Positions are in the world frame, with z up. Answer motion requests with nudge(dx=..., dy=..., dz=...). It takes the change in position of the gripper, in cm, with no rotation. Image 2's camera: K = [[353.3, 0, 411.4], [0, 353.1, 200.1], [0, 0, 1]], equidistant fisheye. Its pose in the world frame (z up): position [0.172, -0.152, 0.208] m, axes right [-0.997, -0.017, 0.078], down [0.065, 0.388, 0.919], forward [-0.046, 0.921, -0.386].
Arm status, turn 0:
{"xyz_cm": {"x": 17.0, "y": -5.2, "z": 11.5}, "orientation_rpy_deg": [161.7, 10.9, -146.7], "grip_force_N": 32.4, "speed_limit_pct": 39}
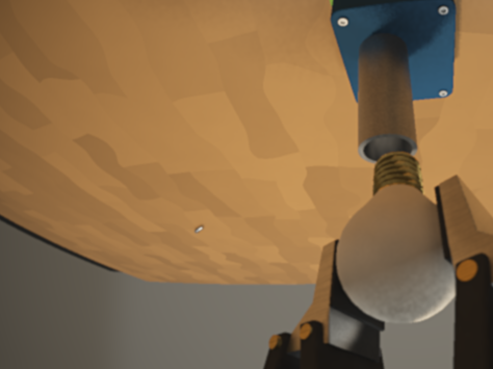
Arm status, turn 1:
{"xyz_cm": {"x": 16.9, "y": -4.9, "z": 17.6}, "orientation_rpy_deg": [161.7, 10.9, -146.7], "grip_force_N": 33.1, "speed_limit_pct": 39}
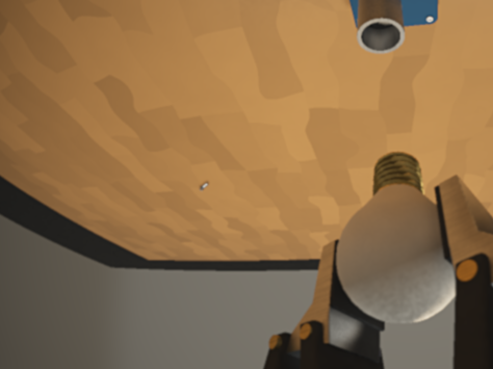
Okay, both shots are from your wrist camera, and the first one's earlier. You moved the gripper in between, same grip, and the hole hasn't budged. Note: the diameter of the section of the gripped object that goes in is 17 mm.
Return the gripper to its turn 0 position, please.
nudge(dx=0.1, dy=-0.3, dz=-6.1)

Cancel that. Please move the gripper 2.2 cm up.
nudge(dx=0.0, dy=0.0, dz=2.2)
